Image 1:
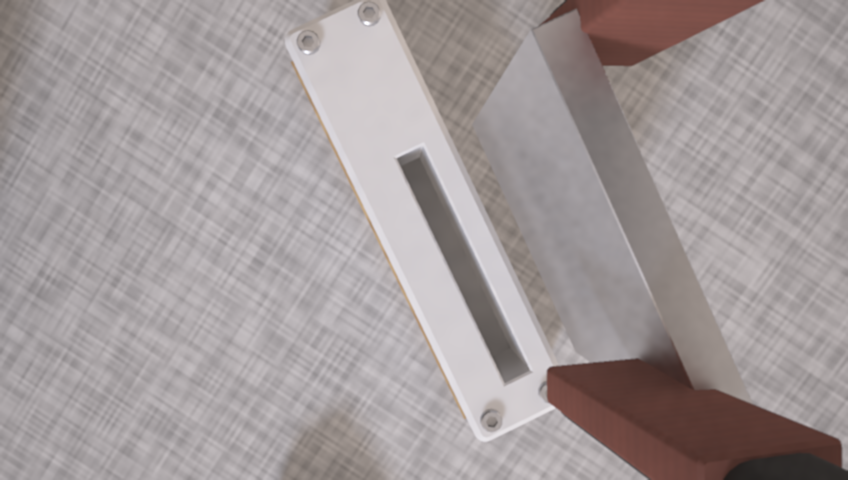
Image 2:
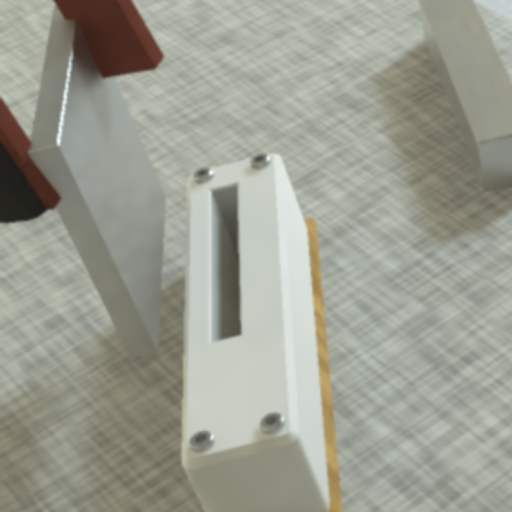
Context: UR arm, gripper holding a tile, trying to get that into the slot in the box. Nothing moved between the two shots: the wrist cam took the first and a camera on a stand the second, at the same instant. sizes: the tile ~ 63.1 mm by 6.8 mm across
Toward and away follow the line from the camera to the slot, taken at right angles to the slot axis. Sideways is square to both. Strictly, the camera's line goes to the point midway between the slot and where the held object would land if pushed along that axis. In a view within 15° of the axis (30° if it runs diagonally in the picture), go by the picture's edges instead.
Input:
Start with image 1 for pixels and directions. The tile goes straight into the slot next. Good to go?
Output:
No. Shift the tile 18 mm left and 8 mm down in the image. Then push it straight in.
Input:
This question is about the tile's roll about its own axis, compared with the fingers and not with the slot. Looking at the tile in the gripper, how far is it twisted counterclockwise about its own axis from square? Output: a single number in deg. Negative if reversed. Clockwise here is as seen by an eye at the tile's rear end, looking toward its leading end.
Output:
22.6
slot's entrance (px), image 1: [464, 265]
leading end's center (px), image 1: [536, 233]
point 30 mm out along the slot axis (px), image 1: [481, 277]
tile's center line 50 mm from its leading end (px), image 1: [607, 234]
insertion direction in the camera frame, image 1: [-0.04, -0.03, 1.00]
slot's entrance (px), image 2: [224, 257]
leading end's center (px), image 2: [149, 273]
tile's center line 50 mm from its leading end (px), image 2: [80, 123]
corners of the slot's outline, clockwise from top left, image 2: [210, 189], [236, 183], [240, 333], [210, 341]
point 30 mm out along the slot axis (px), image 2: [188, 169]
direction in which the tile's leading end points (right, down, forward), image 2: [0.15, 0.76, 0.64]
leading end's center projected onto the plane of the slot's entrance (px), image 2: [150, 275]
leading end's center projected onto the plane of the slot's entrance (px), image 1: [535, 233]
